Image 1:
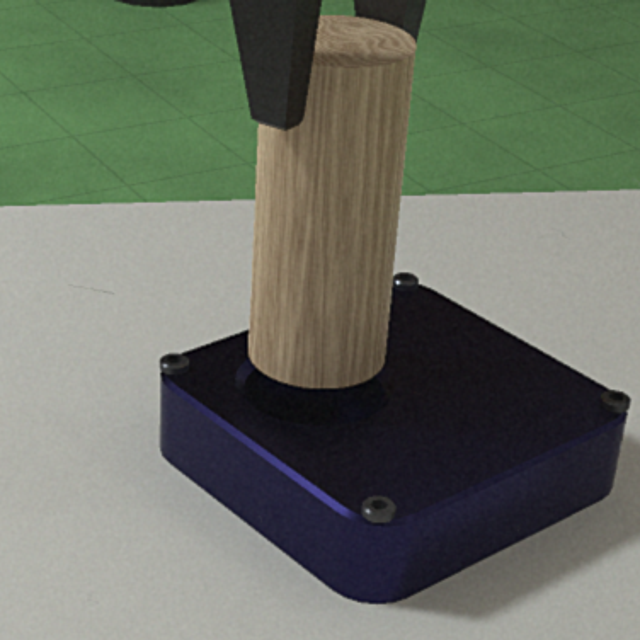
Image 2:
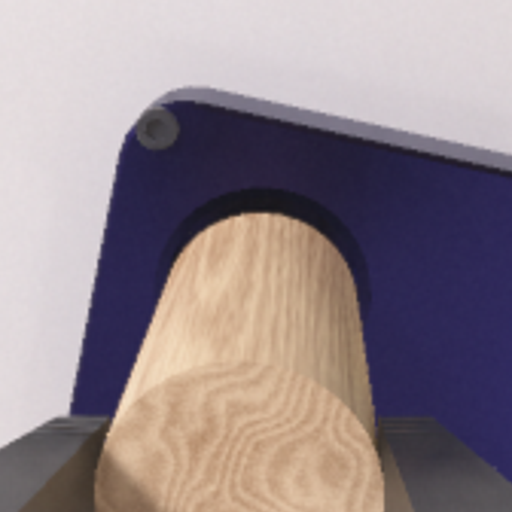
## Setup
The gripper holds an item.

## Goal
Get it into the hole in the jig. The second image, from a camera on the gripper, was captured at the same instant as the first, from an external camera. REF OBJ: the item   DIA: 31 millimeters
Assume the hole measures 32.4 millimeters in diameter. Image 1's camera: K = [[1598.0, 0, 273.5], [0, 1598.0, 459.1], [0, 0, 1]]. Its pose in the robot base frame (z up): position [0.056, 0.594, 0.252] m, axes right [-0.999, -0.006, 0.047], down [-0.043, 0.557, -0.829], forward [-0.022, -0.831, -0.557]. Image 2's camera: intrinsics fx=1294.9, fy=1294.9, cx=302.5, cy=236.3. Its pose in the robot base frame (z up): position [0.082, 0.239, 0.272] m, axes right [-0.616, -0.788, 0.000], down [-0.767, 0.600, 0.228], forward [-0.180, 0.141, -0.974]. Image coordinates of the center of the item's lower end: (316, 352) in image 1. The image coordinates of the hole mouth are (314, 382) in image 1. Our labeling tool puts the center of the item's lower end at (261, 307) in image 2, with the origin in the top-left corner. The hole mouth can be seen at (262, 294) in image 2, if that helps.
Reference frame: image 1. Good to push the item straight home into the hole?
Yes. It's lined up and straight, so push it straight in.
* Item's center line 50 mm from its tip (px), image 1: (331, 145)
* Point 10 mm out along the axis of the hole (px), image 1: (317, 344)
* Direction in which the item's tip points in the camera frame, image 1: [-0.05, 0.83, 0.56]
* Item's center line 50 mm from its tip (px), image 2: (248, 421)
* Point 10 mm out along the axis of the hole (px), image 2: (260, 311)
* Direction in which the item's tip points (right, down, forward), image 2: [0.00, -0.23, 0.97]
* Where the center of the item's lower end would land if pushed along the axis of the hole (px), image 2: (262, 294)
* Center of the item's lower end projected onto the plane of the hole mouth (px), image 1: (314, 382)
